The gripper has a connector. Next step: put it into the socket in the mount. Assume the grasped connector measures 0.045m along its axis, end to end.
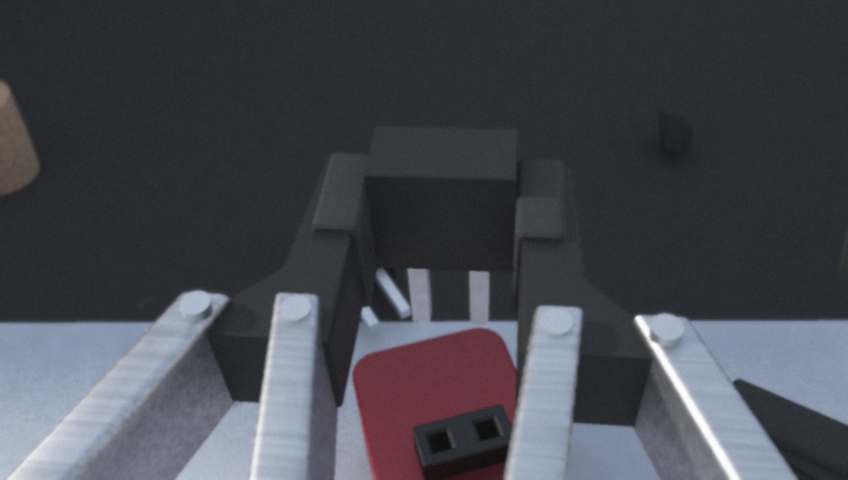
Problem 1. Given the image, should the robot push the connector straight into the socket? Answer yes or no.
No. Turn the connector 21° counterclockwise, as seen from its top. Move the connector 2.2 mm right and 4.4 mm to the near side. Then slide it straight in.

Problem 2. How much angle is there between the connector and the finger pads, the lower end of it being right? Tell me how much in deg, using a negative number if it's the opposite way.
0

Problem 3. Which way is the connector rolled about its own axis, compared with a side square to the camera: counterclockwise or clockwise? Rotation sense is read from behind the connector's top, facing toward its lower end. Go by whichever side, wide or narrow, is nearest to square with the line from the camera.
Clockwise
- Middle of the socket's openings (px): (463,433)
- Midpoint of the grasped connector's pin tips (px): (450,316)
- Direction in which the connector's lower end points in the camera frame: [0.05, 0.69, 0.72]
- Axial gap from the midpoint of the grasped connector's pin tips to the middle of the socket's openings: 40.1 mm
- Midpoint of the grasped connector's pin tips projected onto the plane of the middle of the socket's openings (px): (454,418)
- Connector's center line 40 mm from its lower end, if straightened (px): (445,172)
